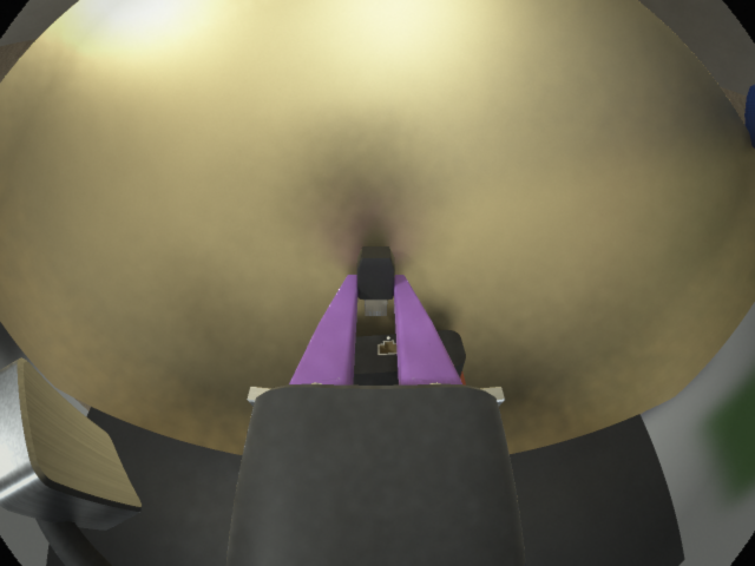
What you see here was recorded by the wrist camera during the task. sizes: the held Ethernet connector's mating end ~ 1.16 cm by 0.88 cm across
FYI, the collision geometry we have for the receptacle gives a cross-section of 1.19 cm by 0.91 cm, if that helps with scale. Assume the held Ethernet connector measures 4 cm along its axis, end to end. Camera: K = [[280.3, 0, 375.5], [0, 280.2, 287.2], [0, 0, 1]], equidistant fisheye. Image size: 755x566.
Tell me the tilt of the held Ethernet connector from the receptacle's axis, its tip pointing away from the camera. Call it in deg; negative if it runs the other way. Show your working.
If it were straight, the held Ethernet connector would be seen about 46° from end-on
It's seen about 43° from end-on
Its tail end leans 46 - 43 = 3° nearer to the camera, so its tip points further from the camera
Answer: +3
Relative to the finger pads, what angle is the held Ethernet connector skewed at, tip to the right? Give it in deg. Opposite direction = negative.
0
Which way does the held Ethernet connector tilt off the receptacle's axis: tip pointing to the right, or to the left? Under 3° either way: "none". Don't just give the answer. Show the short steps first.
Tip at (375, 312)
30 mm back along its center line: (375, 268)
If it were straight, that would be at (371, 267)
The difference has a component of 4.8 px to the right
At about 2.1 px/mm, that's 4.8 / 2.1 = 2.3 mm
Its tail end leans asin(2.3 / 30) = 4° that way, so its tip points to the left
Answer: left
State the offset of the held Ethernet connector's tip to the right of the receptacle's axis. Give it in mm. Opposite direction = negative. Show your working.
Tip at (375, 312), receptacle at (389, 348)
Gap along the axis ≈ 26.5 mm
Pushed straight in, it lands at (379, 342)
Its miss has a component of 9.1 px to the left
Scale that way ≈ 1.65 px/mm
Offset = 9.1 / 1.65 = 5.5 mm
Answer: -5.5
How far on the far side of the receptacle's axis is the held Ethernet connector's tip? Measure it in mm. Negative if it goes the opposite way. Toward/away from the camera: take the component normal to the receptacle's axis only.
+5.6
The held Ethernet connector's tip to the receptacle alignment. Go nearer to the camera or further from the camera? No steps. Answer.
nearer
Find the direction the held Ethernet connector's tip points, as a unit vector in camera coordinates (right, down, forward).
[0.00, 0.75, 0.66]
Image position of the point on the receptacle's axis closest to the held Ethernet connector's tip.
(386, 318)
